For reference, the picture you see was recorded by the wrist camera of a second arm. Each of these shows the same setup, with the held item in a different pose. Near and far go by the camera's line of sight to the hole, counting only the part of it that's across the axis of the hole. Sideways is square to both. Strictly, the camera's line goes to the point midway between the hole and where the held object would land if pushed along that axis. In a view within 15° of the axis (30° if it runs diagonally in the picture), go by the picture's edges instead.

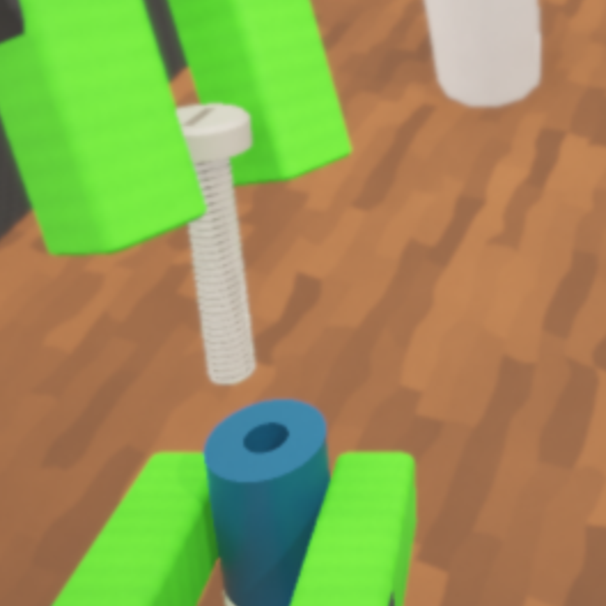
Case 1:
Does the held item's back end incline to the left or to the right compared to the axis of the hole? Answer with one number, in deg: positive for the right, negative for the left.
0.0
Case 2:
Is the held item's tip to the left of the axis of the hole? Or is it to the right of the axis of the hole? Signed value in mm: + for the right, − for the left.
-3
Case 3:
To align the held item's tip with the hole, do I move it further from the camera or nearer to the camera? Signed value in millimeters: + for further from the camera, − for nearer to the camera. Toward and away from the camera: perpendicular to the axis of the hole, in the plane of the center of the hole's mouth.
3
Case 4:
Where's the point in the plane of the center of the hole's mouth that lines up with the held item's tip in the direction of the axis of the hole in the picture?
[243, 457]

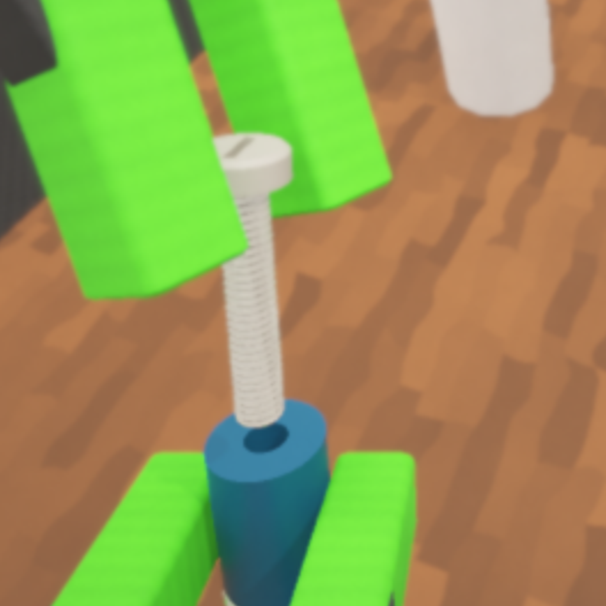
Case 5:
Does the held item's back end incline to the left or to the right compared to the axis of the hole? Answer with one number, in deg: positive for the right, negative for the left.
1.8
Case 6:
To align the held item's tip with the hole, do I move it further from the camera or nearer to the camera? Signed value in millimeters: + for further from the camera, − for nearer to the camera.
9
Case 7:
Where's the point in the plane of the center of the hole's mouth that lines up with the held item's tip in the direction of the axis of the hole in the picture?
[269, 489]

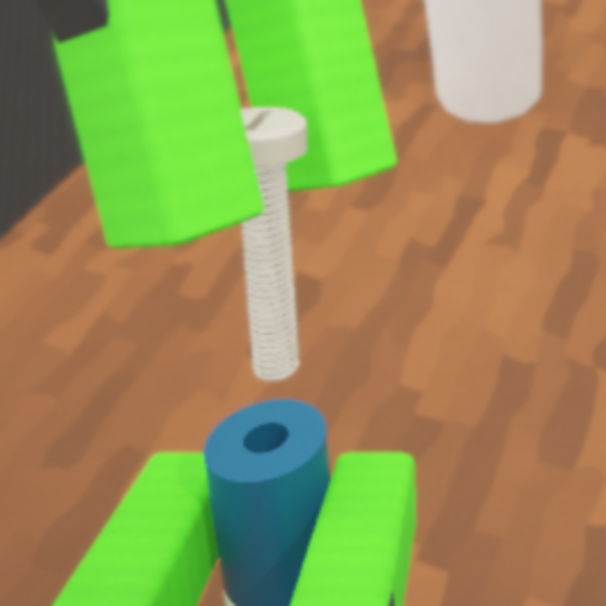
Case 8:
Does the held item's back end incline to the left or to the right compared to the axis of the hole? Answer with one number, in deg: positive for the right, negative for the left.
1.6
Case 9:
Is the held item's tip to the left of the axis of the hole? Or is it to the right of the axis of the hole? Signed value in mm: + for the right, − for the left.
2
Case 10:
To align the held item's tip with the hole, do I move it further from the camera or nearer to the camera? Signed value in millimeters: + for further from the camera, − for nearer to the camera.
3
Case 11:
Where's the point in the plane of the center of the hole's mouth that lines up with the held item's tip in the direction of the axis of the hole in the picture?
[284, 447]

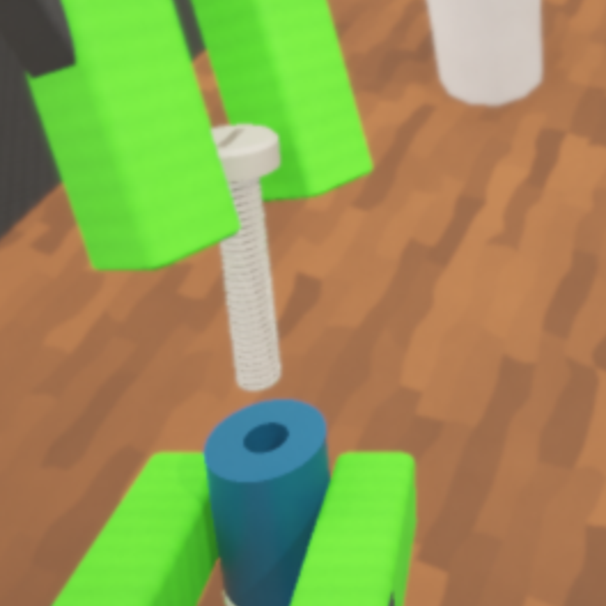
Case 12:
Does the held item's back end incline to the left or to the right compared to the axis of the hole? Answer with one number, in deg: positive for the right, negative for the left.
0.0
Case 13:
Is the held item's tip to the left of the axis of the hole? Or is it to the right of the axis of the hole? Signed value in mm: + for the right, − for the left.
0
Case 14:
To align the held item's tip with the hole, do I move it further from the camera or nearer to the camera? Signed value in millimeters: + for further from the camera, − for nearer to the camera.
0
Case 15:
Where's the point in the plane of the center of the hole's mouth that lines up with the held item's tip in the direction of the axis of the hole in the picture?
[266, 437]

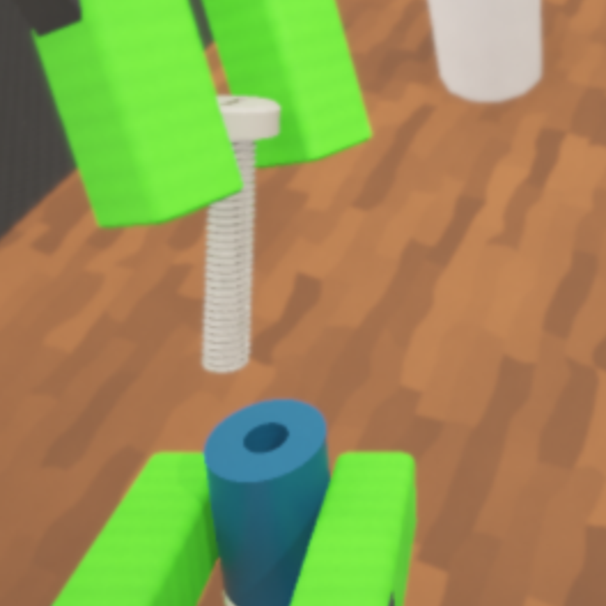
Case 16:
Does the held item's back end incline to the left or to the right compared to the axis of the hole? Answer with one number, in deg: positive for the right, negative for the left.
8.0
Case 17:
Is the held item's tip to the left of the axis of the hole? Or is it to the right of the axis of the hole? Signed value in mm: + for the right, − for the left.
-3
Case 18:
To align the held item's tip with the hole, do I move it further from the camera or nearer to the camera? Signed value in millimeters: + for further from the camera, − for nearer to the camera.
1
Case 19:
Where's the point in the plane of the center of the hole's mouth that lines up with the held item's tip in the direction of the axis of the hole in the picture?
[237, 451]

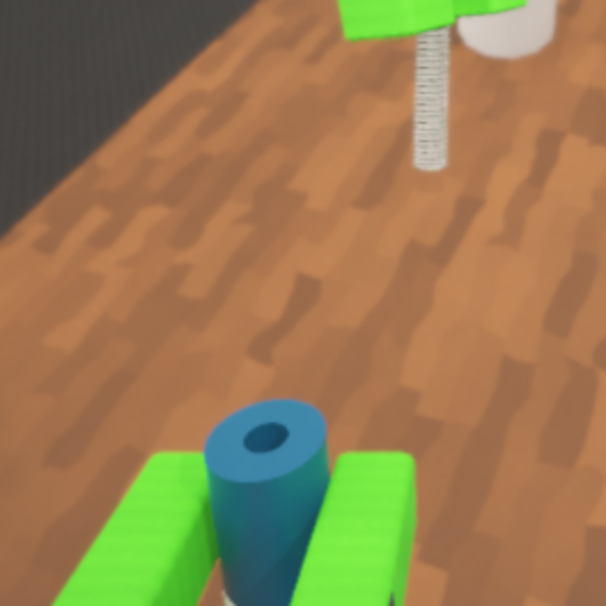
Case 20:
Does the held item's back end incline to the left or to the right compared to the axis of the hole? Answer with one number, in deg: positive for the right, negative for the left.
3.5
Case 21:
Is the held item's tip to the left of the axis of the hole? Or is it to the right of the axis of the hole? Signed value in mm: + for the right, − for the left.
24
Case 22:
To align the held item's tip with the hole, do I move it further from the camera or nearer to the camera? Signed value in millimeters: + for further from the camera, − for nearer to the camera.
-24
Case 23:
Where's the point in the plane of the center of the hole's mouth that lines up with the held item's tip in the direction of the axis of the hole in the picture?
[434, 309]

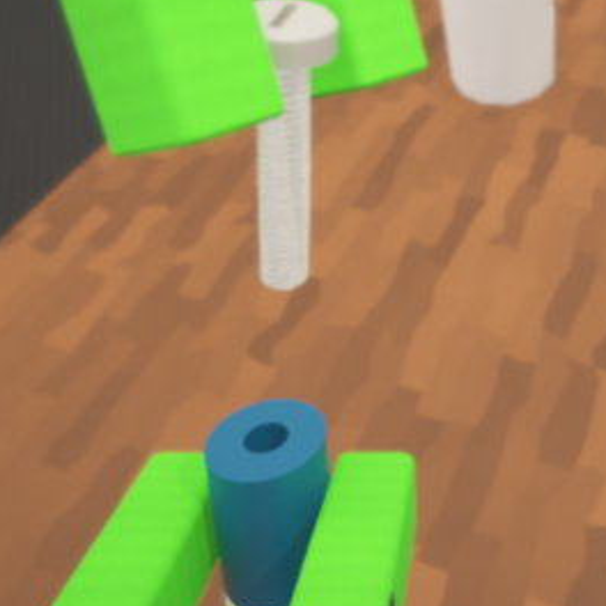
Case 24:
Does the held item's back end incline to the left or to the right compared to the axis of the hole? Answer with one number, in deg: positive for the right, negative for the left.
3.8
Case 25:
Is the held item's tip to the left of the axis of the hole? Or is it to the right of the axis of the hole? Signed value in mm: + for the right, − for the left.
4
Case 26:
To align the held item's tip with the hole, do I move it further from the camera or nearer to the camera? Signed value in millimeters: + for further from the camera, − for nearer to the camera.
4
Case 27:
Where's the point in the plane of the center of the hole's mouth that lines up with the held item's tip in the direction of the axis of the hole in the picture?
[302, 454]

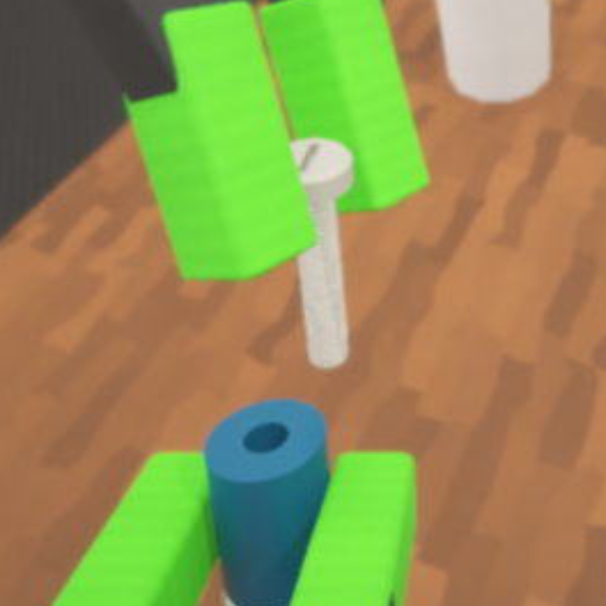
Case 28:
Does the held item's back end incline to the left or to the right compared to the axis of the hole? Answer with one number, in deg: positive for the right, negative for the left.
-1.2
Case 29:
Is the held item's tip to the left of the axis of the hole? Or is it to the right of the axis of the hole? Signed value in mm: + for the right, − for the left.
9
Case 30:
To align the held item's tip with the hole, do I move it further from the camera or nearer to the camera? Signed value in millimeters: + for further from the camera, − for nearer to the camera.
-7
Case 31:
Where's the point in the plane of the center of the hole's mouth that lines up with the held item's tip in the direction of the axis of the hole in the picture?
[331, 388]
